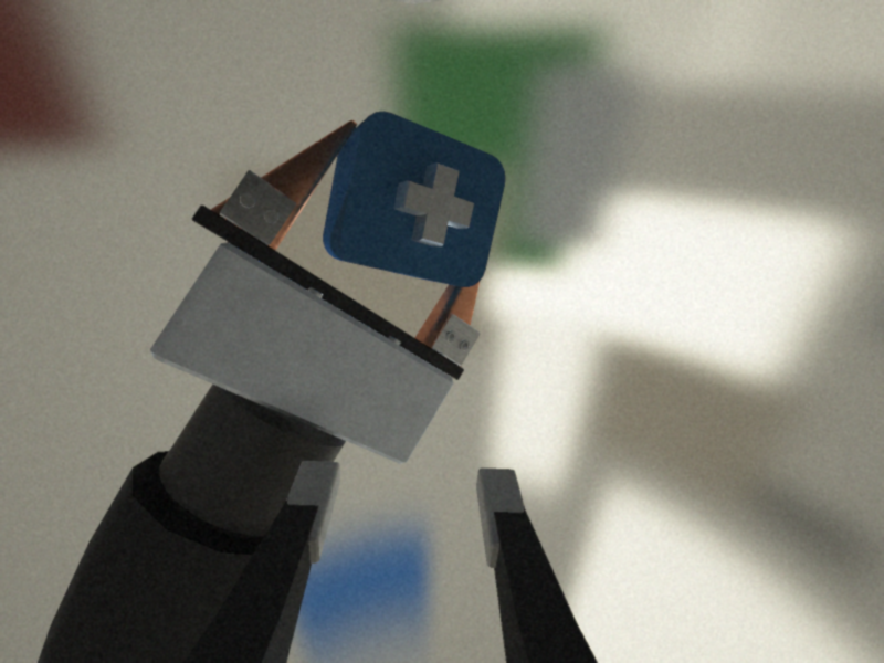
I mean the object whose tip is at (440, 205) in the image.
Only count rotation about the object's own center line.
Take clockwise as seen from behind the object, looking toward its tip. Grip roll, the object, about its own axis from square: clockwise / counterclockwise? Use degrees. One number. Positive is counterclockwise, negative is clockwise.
-21.4
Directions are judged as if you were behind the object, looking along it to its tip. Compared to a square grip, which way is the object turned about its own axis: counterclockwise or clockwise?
clockwise
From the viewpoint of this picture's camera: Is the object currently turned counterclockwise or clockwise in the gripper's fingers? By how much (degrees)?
counterclockwise, 21.4 degrees
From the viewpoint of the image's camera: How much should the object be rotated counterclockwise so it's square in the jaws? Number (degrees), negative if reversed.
-21.4
